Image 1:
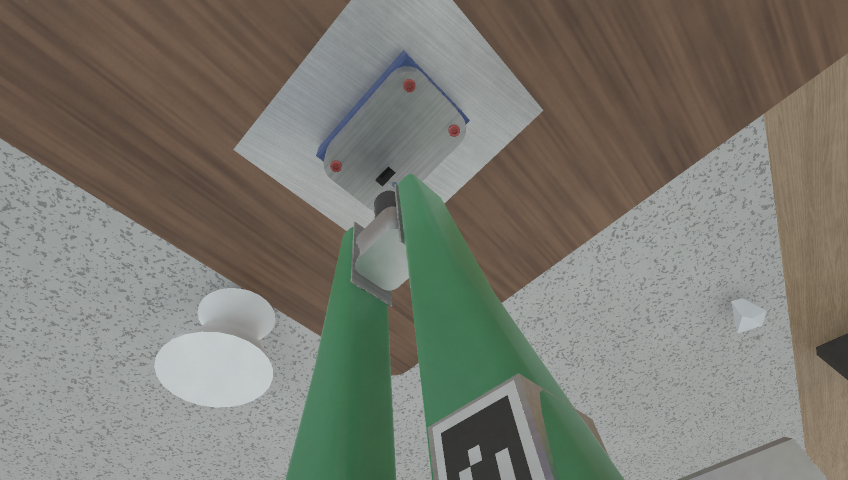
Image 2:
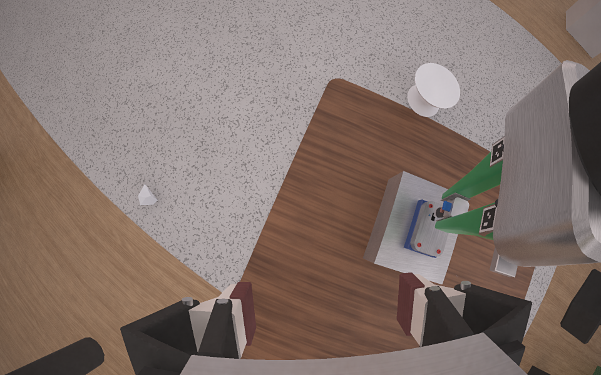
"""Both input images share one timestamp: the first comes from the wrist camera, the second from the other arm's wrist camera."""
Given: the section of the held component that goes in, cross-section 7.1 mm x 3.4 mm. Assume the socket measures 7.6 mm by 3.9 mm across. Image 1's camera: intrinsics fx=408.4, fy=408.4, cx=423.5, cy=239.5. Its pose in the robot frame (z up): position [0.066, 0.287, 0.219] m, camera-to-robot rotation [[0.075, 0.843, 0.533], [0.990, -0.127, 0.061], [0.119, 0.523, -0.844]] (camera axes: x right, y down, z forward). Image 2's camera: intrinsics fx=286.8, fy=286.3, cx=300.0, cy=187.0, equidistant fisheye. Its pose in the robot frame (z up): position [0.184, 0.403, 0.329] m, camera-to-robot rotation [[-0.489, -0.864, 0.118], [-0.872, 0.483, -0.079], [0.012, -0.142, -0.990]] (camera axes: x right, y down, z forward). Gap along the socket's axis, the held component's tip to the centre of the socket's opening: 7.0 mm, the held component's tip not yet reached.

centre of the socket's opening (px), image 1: (385, 176)
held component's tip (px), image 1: (385, 192)
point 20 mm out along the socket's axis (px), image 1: (387, 199)
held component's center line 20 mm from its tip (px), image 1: (388, 218)
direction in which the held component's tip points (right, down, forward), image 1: [-0.12, -0.52, 0.84]
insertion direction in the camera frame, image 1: [-0.12, -0.52, 0.84]
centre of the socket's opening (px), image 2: (433, 216)
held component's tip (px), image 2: (435, 213)
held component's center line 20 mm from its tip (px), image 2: (445, 211)
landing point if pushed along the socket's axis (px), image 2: (432, 213)
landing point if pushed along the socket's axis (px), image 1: (384, 184)
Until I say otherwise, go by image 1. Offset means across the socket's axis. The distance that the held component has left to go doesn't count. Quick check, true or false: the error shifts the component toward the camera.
False
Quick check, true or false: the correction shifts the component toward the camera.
True
